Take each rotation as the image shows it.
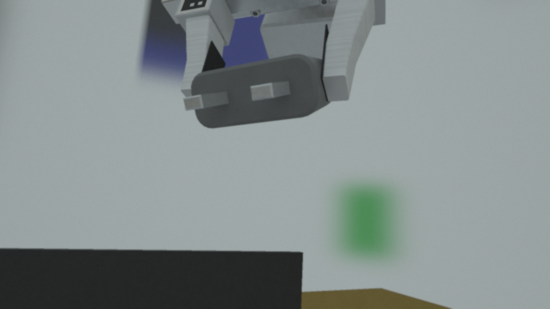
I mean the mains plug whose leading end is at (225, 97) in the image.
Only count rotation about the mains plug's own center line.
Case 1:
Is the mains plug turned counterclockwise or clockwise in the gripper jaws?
Counterclockwise
